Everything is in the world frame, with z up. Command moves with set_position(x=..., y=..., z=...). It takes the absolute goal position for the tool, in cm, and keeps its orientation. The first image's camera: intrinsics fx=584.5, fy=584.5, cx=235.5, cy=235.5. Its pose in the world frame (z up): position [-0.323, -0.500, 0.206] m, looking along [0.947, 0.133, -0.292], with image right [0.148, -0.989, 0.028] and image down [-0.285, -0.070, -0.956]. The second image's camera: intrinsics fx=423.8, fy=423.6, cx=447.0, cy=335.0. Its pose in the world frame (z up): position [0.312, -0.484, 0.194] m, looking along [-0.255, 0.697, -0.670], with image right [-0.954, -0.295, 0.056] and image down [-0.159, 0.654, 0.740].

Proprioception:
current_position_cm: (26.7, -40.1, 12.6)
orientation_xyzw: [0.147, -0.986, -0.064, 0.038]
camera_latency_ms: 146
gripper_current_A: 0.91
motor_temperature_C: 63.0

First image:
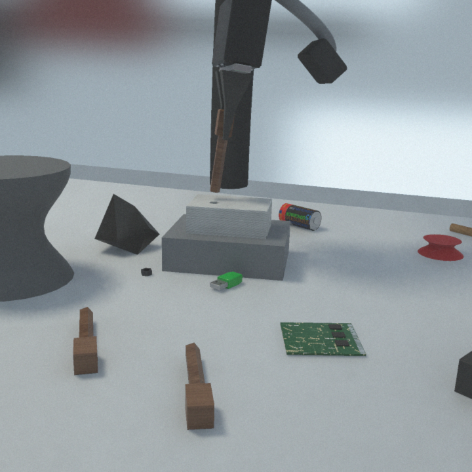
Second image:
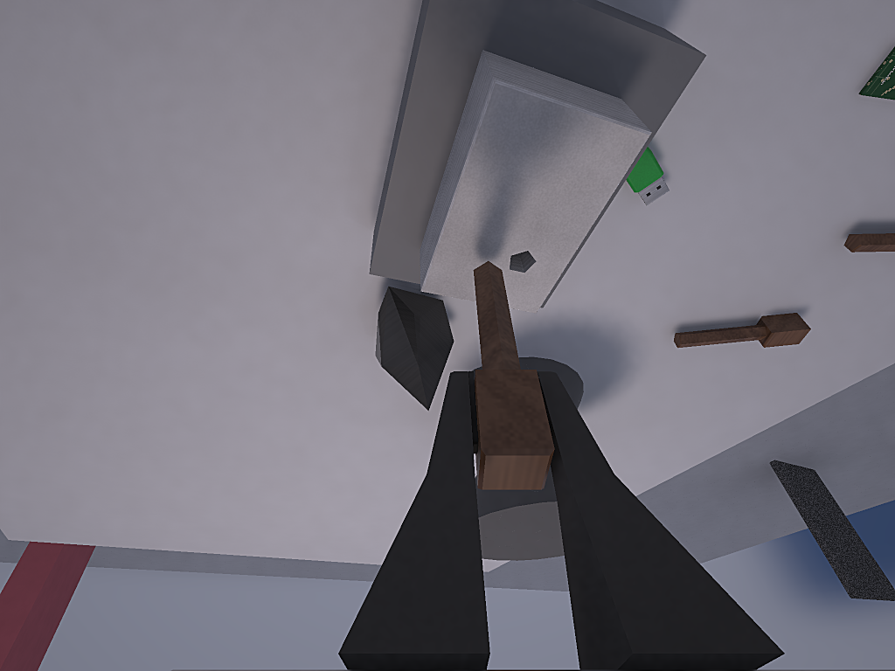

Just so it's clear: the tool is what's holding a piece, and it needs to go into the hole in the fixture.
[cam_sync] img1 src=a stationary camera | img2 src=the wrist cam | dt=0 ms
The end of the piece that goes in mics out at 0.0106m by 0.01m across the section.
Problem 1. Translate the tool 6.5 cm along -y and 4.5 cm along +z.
set_position(x=26.7, y=-46.6, z=17.1)
